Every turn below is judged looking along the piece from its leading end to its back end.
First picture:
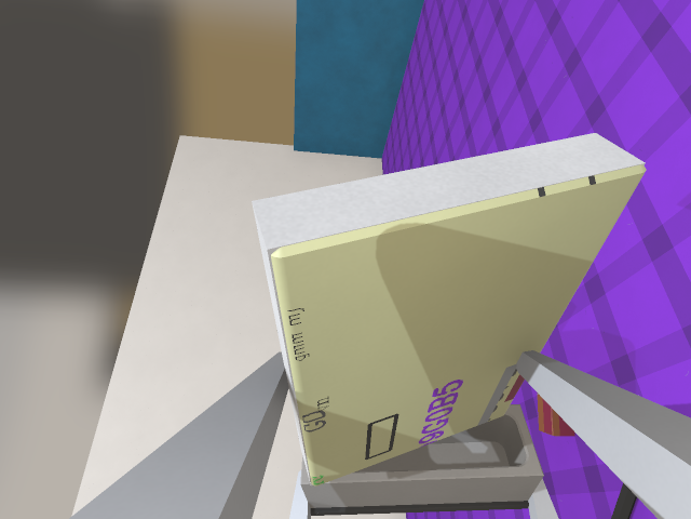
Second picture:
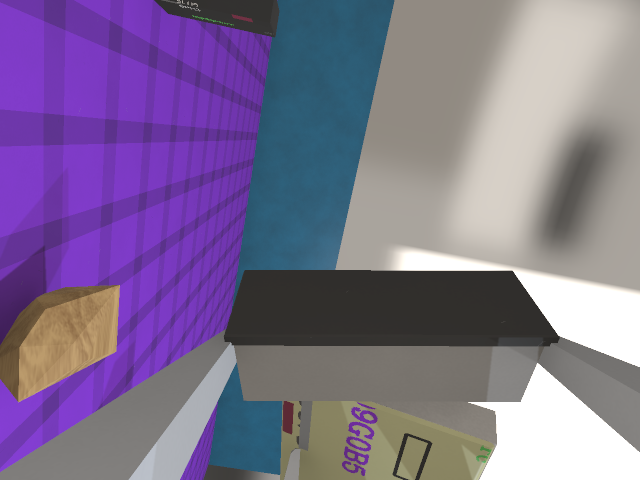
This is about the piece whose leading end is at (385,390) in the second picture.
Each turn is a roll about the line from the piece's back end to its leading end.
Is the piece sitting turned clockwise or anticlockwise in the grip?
clockwise
